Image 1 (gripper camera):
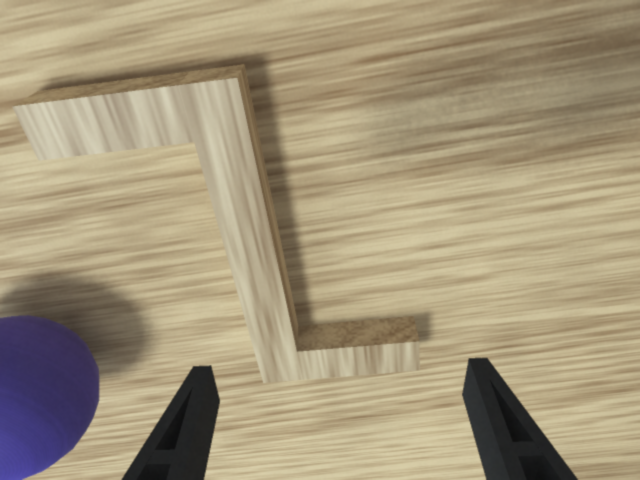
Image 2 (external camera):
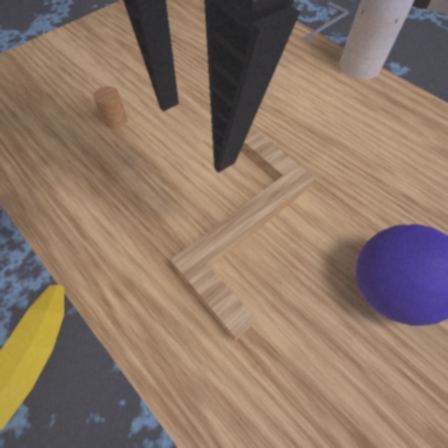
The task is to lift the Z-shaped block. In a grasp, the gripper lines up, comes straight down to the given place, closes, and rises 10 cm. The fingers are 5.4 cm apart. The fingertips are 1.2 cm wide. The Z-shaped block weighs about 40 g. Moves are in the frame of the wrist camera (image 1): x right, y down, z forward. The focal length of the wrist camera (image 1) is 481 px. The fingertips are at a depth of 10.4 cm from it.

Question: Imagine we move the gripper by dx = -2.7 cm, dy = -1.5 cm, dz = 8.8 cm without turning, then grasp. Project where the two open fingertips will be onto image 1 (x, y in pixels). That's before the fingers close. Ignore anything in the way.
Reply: (195, 280) and (329, 276)

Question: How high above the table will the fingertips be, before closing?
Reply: 0.8 cm

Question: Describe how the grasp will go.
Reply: It's held firmly, and lifts cleanly.

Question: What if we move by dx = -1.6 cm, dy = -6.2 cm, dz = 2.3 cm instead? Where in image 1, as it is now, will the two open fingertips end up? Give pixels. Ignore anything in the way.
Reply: (176, 124) and (379, 115)
